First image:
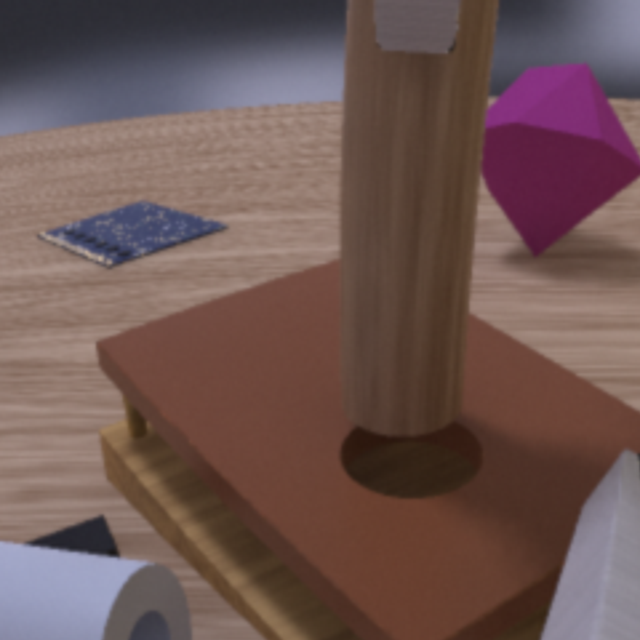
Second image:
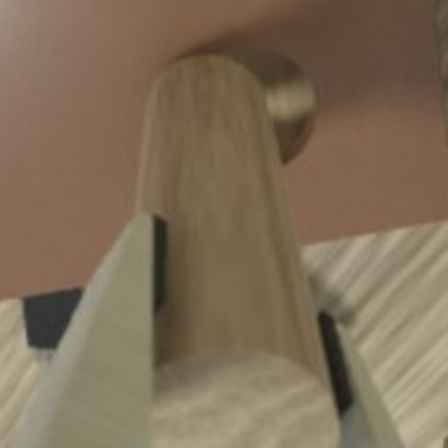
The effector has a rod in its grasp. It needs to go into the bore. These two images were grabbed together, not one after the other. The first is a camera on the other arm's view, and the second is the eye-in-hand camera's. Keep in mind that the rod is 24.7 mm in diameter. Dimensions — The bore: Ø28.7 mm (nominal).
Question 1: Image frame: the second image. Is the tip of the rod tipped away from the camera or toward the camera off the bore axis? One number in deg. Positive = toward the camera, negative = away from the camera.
0

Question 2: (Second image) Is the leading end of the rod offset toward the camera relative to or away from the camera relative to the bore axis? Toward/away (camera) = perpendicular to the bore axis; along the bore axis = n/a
toward

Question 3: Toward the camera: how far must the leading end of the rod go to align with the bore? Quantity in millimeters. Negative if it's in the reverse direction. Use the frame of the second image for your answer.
-3.4
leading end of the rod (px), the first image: (401, 400)
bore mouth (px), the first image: (411, 452)
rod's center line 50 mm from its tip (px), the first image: (411, 162)
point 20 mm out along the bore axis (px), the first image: (413, 366)
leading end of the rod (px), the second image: (206, 113)
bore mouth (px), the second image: (248, 113)
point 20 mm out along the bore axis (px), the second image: (254, 149)
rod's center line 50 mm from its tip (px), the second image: (214, 224)
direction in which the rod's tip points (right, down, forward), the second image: [-0.02, -0.50, 0.87]
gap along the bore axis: 6.4 mm
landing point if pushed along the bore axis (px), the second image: (205, 102)
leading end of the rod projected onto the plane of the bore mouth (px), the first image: (401, 426)
